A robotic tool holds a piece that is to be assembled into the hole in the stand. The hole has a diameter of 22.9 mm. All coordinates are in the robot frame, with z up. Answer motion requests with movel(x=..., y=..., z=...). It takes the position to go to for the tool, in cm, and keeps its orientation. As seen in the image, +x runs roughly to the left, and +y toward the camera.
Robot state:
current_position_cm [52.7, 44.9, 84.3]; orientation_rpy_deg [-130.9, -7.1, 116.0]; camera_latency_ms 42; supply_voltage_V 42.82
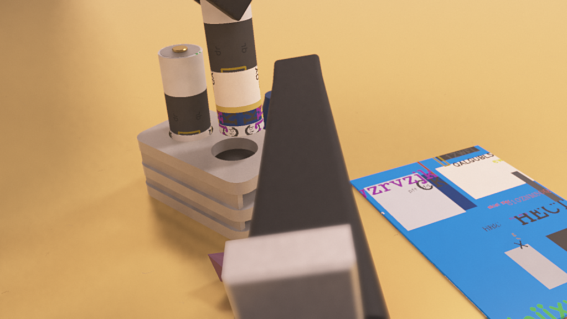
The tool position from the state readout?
[52.7, 44.9, 84.3]

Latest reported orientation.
[-130.9, -7.1, 116.0]

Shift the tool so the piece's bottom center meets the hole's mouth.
movel(x=53.2, y=44.8, z=83.2)
